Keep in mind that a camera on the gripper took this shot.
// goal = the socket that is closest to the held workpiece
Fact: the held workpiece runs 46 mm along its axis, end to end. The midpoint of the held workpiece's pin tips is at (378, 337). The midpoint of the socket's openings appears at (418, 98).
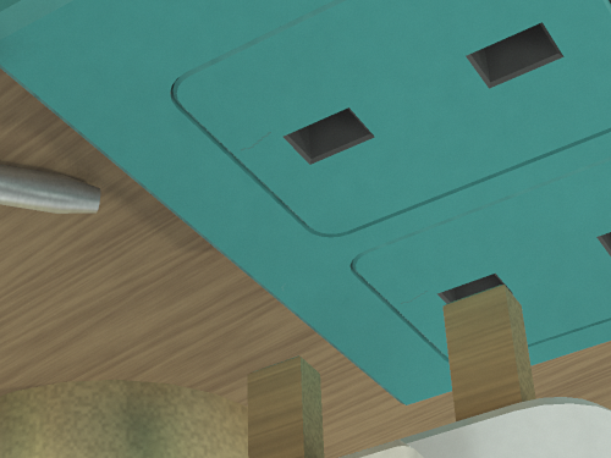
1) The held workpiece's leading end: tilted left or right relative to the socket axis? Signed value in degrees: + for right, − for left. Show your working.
Leading end at (378, 337)
10 mm back along its center line: (385, 424)
If it were straight, that would be at (388, 427)
The difference has a component of 2.5 px left
At about 10.61 px/mm, that's 2.5 / 10.61 = 0.2 mm
Its back end leans asin(0.2 / 10) = 1° that way, so its leading end points right
So: 1
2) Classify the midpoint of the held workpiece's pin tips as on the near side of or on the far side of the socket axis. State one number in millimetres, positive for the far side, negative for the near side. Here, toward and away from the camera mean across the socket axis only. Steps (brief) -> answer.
Leading end at (378, 337), socket at (418, 98)
Gap along the axis ≈ 26.9 mm
Pushed straight in, it lands at (355, 126)
Its miss has a component of 18.9 px to the far side
Scale that way ≈ 6.04 px/mm
Offset = 18.9 / 6.04 = 3.1 mm
So: 3.1
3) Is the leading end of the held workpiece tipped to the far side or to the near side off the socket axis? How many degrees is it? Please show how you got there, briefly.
Leading end at (378, 337)
10 mm back along its center line: (385, 424)
If it were straight, that would be at (388, 427)
The difference has a component of 2.6 px to the near side
At about 4.76 px/mm, that's 2.6 / 4.76 = 0.5 mm
Its back end leans asin(0.5 / 10) = 3° that way, so its leading end points to the far side
So: 3° to the far side
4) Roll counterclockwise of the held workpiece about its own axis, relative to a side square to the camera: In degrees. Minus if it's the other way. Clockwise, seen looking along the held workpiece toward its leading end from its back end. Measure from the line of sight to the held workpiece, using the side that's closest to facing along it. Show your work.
Across its leading end, its midline runs from (257, 379) to (512, 290)
Square to the camera, that would run from (236, 348) to (523, 325)
So it's rolled about 25° counterclockwise
So: 25
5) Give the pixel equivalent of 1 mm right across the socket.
9.5
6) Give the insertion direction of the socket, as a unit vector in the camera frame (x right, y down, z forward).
[-0.04, -0.86, 0.51]
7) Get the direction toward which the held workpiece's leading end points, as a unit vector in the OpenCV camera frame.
[-0.01, -0.83, 0.56]
